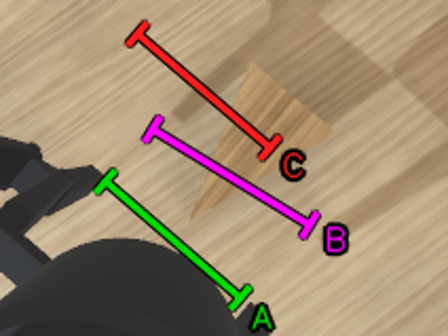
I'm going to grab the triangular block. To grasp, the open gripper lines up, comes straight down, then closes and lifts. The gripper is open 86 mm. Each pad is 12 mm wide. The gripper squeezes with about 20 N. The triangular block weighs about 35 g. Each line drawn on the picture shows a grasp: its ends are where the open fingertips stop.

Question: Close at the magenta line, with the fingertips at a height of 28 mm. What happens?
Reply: It's held firmly, and lifts cleanly.
